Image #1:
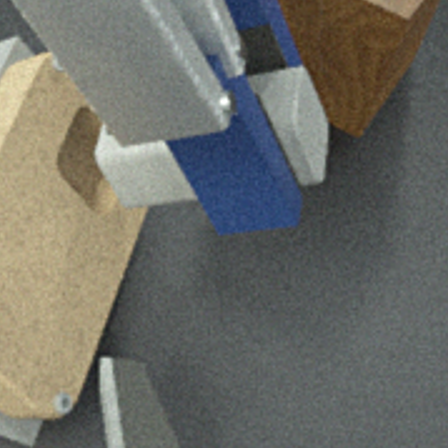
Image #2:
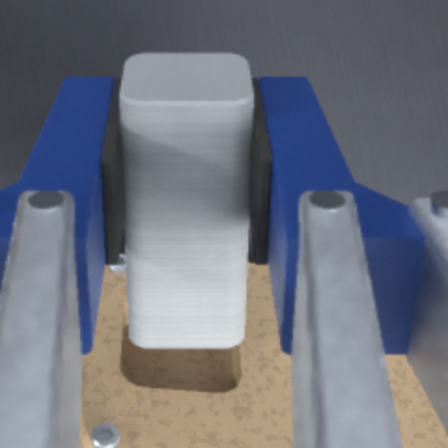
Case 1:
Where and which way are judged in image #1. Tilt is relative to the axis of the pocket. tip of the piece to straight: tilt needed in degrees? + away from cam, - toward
+13°

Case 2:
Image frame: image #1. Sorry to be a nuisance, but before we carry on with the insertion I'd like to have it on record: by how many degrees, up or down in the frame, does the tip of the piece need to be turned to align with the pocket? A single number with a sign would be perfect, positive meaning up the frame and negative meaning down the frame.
-3°
